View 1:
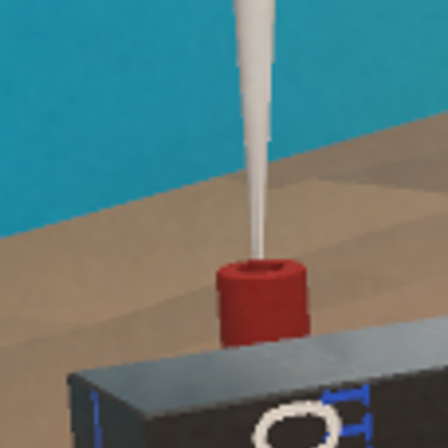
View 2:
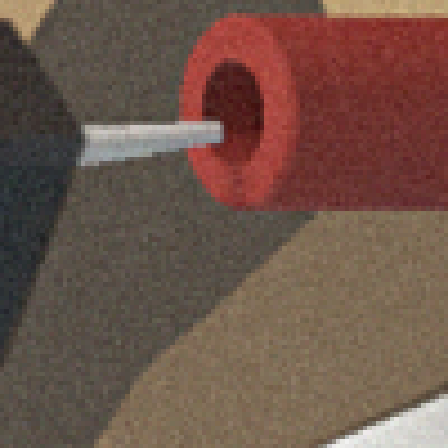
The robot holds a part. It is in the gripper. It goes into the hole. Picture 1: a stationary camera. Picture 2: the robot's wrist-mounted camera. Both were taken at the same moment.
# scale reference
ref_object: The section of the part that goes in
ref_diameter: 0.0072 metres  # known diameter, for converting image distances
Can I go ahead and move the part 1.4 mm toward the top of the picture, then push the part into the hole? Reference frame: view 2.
Not yet. Swing the part's rear end 6.4° toward the top of the picture and 5.3° toward the viewer, pivoting on its leading end. Then make that move, and guide it straight in.
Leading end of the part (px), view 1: (257, 258)
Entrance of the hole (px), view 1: (260, 267)
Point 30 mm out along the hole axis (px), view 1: (246, 77)
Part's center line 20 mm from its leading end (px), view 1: (256, 130)
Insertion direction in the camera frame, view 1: [0.04, 0.96, 0.27]
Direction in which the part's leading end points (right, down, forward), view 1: [0.00, 0.99, 0.13]
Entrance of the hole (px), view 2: (232, 112)
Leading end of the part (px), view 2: (216, 132)
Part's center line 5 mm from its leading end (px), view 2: (144, 140)
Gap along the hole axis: 1.1 mm
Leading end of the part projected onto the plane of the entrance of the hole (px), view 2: (232, 132)
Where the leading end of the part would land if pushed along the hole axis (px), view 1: (258, 266)
